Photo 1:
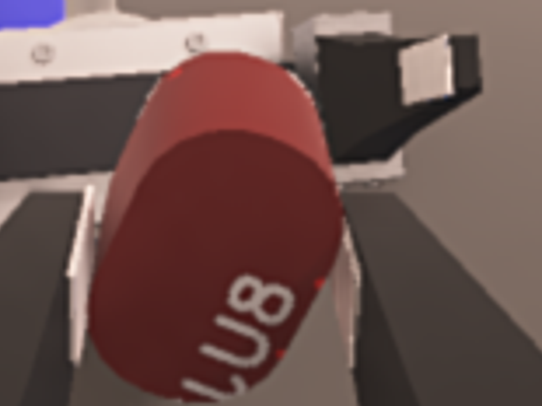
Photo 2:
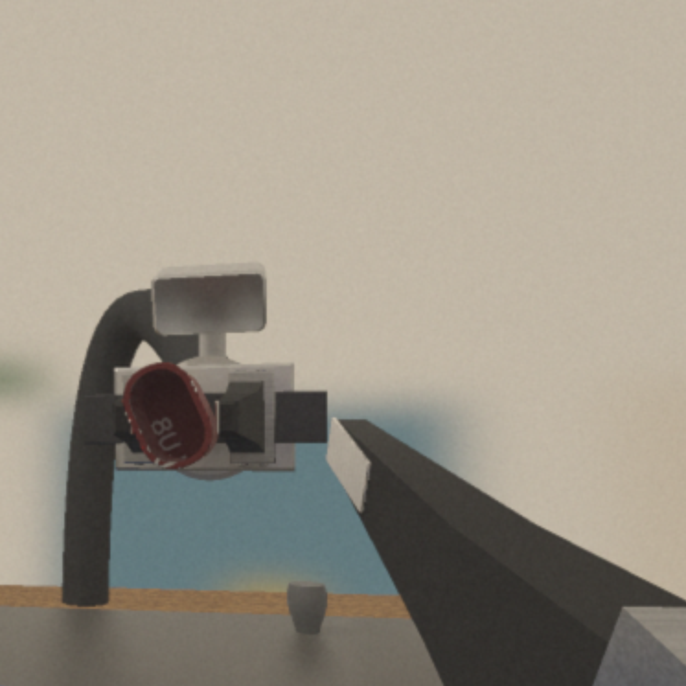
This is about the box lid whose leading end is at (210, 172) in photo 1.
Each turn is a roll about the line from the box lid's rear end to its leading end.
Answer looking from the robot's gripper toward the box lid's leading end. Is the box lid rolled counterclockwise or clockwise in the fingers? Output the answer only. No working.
Clockwise

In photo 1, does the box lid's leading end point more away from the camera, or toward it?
Away

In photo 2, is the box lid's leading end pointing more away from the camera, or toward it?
Toward

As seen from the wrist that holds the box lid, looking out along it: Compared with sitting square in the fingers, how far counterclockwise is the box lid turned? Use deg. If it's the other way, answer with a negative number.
-24
